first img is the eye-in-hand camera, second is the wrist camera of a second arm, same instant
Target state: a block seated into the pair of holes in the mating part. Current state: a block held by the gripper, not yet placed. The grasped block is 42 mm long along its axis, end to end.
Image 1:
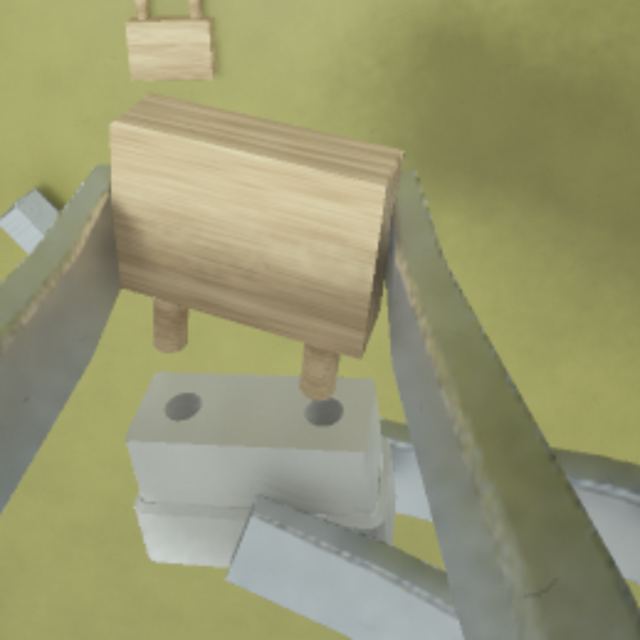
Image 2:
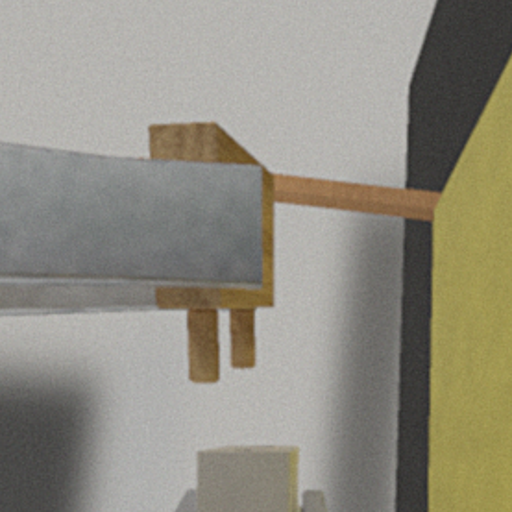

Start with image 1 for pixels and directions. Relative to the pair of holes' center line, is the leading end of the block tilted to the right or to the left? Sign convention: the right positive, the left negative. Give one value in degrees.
-11

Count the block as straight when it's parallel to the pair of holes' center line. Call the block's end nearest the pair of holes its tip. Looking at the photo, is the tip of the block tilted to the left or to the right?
To the left.

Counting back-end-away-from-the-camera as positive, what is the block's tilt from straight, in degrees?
-4 degrees

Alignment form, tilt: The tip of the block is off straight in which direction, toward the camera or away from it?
The tip is off straight by 4° away from the camera.

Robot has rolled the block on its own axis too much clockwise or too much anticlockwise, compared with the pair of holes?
clockwise

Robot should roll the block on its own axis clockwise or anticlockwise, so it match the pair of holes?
anticlockwise

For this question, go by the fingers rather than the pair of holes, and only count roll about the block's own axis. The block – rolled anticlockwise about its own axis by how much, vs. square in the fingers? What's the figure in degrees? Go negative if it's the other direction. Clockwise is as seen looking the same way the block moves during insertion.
-16

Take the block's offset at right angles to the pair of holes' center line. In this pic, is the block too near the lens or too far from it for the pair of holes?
Too near

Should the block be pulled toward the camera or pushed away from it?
pushed
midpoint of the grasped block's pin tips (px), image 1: (241,366)
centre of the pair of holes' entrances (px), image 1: (252,408)
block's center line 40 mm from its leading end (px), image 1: (256,145)
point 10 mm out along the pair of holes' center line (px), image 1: (243,363)
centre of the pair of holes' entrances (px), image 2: (255,448)
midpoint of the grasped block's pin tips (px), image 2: (225,374)
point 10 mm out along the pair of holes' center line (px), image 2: (256,399)
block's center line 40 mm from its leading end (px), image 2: (221,161)
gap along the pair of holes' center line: 15 mm
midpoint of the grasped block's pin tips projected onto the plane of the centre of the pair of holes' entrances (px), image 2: (225,448)
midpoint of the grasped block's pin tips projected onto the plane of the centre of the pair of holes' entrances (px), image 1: (255,436)

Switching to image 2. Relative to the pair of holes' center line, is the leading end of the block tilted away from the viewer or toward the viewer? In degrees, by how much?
away, 12°

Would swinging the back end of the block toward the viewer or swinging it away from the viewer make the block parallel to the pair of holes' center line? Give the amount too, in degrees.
away, 12°
